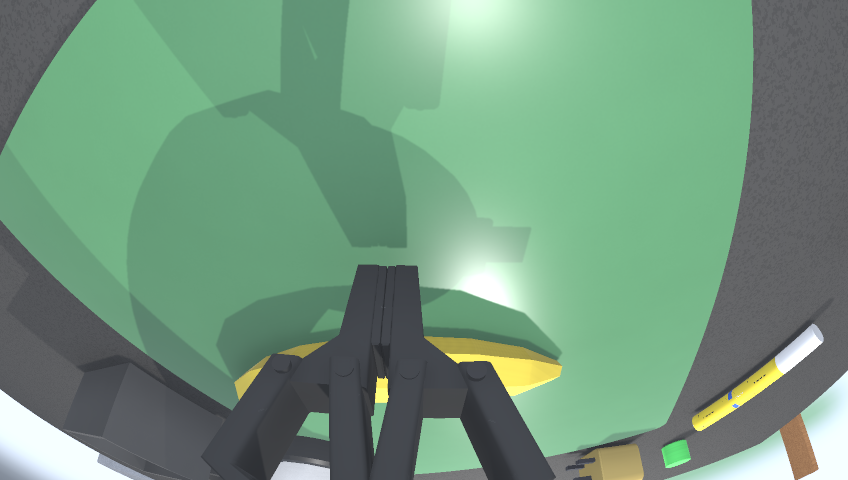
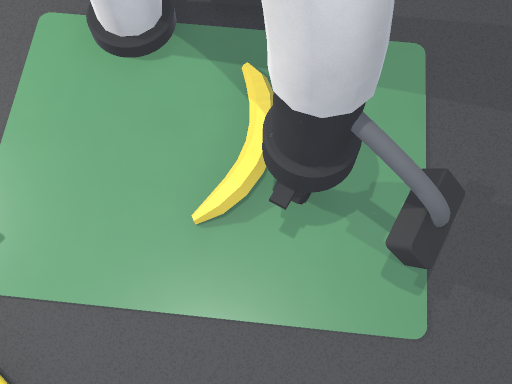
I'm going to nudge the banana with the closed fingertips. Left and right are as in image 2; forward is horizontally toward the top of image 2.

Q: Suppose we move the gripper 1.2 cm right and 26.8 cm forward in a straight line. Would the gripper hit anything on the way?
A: Yes
